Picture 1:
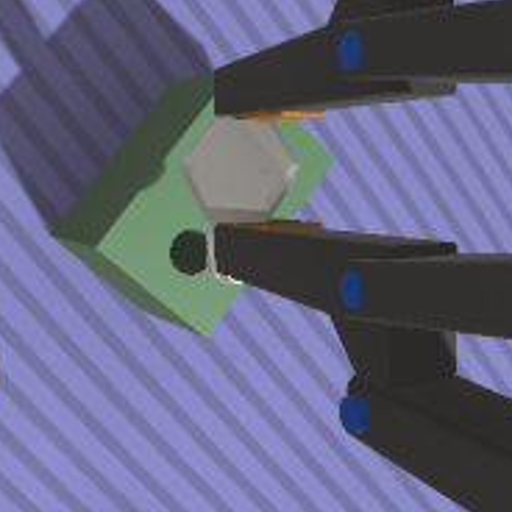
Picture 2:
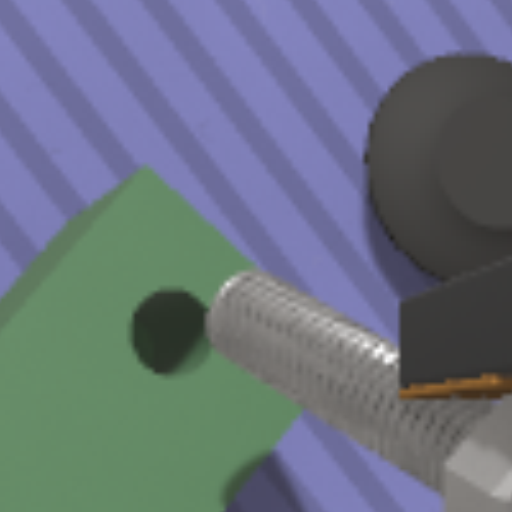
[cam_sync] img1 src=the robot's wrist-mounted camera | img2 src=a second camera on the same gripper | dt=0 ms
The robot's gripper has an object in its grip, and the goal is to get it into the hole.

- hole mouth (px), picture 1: (191, 252)
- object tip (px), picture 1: (230, 261)
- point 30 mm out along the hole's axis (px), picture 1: (251, 264)
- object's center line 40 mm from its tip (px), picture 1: (239, 175)
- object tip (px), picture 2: (243, 312)
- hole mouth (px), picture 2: (172, 332)
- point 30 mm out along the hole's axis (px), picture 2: (255, 305)
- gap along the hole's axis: 23.0 mm
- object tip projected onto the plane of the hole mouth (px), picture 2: (181, 332)
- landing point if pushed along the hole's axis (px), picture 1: (187, 252)

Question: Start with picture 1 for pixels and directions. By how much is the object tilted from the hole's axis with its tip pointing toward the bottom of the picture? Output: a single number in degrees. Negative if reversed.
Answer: 20

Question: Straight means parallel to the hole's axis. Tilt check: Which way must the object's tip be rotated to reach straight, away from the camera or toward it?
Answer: The tip must be rotated 28° toward the camera.

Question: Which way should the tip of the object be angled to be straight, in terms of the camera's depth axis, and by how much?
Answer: Toward the camera, 28°

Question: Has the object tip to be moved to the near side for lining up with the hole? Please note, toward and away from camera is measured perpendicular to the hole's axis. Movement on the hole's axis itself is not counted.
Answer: no

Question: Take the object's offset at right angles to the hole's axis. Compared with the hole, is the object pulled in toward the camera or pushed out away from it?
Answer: Pulled in
